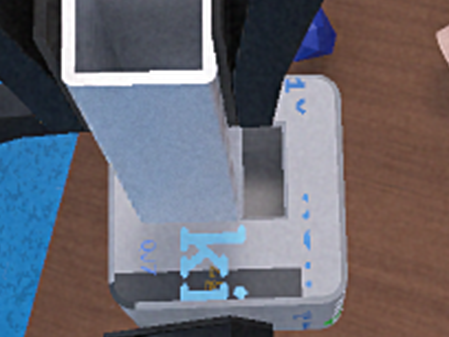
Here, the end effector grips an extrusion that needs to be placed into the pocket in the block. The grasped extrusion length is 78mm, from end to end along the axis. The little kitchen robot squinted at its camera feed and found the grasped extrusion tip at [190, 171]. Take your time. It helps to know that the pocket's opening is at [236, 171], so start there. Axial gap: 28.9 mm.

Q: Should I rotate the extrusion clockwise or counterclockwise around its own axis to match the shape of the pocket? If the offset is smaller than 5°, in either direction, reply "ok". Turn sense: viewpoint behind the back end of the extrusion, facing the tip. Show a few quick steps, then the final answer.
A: Across its tip, its midline runs from [138, 173] to [242, 170]
Matched to the pocket, that would run from [138, 173] to [242, 170]
So it's rolled about 0°
Final answer: ok
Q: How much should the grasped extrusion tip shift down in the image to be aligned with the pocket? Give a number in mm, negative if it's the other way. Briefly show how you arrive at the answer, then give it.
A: Tip at [190, 171], pocket at [236, 171]
Gap along the axis ≈ 28.9 mm
Pushed straight in, it lands at [202, 206]
Its miss has a component of 35.9 px down in the image
Scale that way ≈ 4.5 px/mm
Offset = 35.9 / 4.5 = 8.0 mm
Final answer: -8.0
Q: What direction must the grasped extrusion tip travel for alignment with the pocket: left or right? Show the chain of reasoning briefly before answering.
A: Tip at [190, 171], pocket at [236, 171]
Gap along the axis ≈ 28.9 mm
Pushed straight in, it lands at [202, 206]
Its miss has a component of 33.2 px left
Scale that way ≈ 4.64 px/mm
Offset = 33.2 / 4.64 = 7.2 mm
Final answer: Right
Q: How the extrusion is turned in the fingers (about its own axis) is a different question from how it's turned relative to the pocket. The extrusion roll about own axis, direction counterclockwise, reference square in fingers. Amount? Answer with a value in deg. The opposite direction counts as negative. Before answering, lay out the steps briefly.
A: Across its tip, its midline runs from [138, 173] to [242, 170]
Square in the fingers, that would run from [138, 173] to [242, 170]
So it's rolled about 0°
Final answer: 0
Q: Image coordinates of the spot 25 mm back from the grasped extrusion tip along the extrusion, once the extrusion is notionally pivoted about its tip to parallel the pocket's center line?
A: [177, 133]
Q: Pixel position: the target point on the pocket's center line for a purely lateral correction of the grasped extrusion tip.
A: [228, 132]
